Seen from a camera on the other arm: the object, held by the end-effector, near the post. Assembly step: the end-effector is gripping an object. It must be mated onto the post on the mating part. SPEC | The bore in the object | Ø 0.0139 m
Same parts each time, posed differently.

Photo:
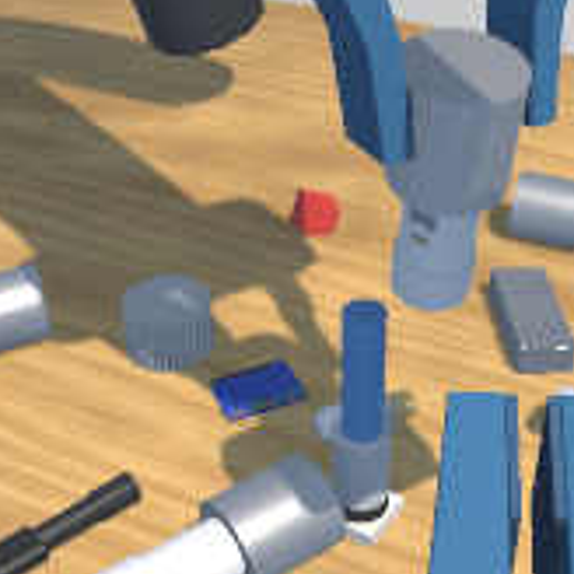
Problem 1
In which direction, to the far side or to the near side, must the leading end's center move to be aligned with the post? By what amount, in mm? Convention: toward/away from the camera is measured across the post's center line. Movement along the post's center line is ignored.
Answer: 10.0 mm to the near side
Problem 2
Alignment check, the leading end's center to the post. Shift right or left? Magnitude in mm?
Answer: 17.9 mm left
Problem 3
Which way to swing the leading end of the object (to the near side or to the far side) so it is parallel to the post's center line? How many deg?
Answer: 13° to the near side
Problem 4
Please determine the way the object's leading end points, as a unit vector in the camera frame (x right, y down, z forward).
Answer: [-0.10, 0.53, 0.84]

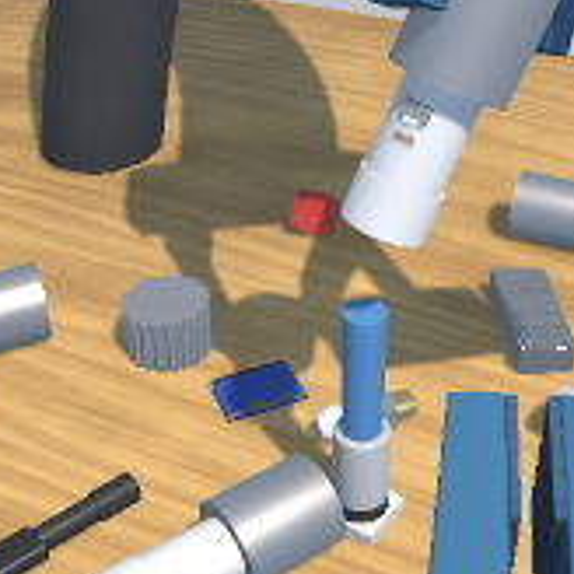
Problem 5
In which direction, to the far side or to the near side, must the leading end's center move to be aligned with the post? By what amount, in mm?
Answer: 6.0 mm to the far side
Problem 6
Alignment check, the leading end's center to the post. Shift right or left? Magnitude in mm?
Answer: 3.8 mm left
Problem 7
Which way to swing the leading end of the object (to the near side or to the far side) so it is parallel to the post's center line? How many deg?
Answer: 12° to the far side
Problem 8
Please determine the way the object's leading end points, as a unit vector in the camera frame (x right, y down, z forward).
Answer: [-0.40, 0.78, 0.47]
